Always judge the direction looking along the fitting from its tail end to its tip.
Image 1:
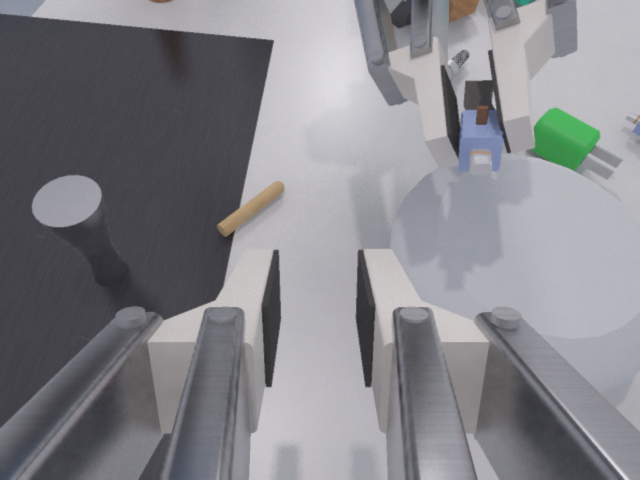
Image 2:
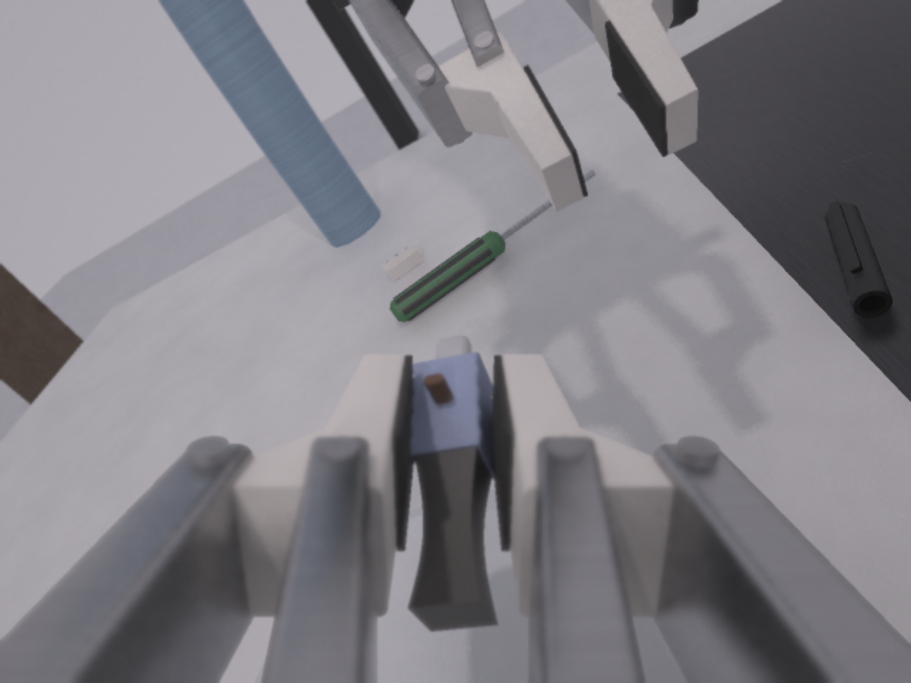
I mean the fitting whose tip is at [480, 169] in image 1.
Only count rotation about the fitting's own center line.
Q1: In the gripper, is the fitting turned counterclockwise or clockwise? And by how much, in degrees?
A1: 17° counterclockwise
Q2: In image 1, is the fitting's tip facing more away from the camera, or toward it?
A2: Toward
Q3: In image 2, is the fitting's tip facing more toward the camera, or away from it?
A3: Away
